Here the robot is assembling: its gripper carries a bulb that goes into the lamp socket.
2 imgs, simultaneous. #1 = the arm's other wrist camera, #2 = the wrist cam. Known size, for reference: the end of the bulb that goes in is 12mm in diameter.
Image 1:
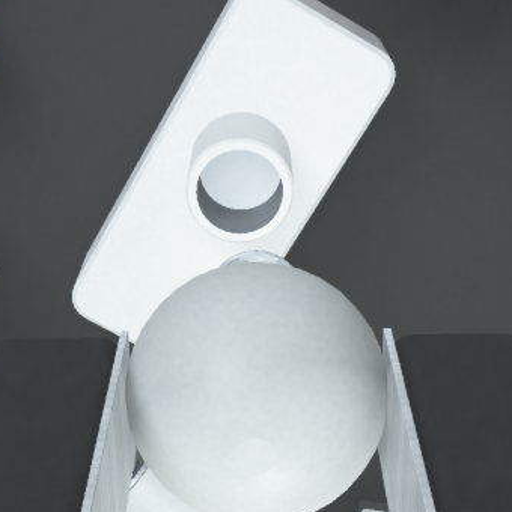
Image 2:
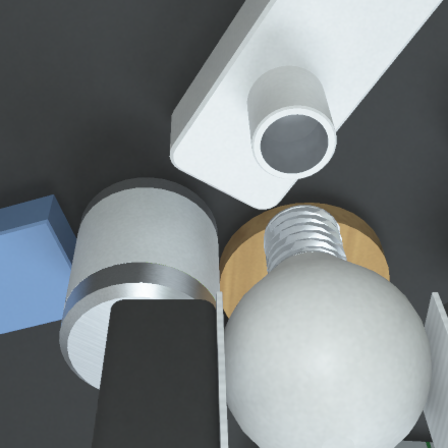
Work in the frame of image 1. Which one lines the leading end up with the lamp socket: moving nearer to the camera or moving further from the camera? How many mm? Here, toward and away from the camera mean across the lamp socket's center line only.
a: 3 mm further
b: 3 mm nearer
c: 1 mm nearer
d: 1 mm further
b
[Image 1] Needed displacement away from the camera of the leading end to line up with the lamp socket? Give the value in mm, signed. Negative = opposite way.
-3
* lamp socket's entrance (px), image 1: (239, 192)
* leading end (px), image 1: (255, 293)
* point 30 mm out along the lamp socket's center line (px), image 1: (236, 262)
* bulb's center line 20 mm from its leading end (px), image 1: (255, 361)
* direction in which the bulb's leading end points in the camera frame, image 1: [0.05, -0.41, 0.91]
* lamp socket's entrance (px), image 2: (294, 144)
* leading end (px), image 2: (301, 234)
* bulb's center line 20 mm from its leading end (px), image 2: (316, 323)
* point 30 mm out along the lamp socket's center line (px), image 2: (312, 240)
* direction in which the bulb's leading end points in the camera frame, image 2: [-0.01, -0.63, 0.78]
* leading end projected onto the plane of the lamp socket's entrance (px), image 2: (282, 129)
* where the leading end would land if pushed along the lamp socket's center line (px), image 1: (256, 212)
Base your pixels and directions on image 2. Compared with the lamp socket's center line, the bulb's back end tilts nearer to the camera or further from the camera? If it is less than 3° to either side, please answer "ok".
ok
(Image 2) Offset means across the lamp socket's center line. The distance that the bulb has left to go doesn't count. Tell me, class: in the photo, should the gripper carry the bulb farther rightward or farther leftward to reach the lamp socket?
It should carry it farther rightward.
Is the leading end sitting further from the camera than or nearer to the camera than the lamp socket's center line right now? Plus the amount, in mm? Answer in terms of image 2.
4 mm nearer
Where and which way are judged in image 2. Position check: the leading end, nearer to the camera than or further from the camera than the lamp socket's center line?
nearer
